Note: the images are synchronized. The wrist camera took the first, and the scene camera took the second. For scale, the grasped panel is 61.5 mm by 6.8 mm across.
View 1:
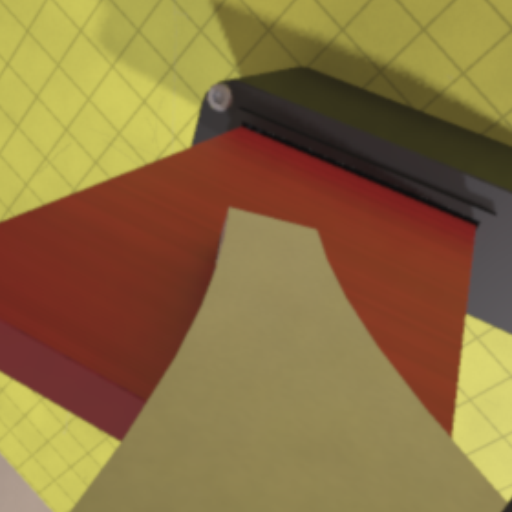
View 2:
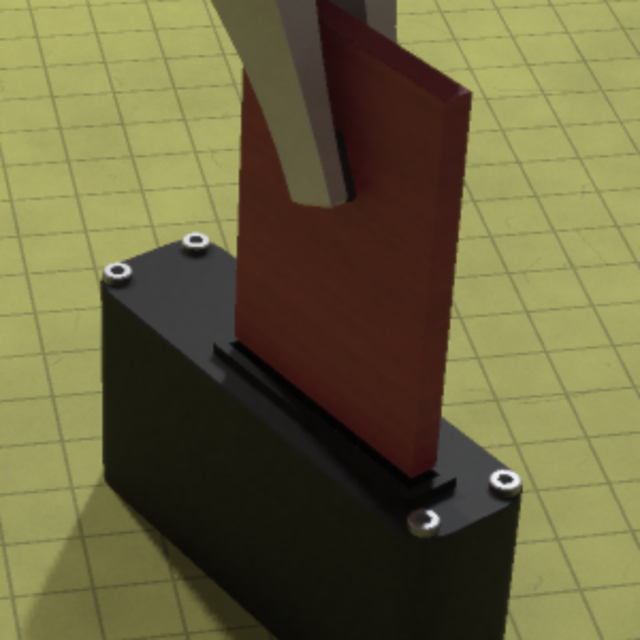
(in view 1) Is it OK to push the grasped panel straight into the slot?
Yes. It's lined up and straight, so guide it straight in.
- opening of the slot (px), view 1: (350, 183)
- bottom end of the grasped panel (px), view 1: (348, 186)
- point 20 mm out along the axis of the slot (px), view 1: (327, 207)
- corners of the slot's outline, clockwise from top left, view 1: (242, 121), (479, 221), (464, 250), (234, 150)
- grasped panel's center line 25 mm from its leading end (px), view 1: (318, 218)
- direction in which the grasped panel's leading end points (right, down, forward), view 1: [0.34, -0.30, 0.89]
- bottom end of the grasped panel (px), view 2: (332, 400)
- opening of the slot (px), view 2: (331, 407)
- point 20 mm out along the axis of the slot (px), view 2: (335, 332)
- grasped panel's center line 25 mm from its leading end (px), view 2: (338, 305)
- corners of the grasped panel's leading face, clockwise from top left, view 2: (234, 337), (258, 327), (436, 466), (411, 478)
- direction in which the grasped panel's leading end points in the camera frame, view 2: [-0.05, 0.79, 0.61]
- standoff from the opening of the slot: 1.8 mm
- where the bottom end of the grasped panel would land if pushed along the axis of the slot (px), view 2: (331, 406)
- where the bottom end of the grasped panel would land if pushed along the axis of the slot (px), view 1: (350, 185)
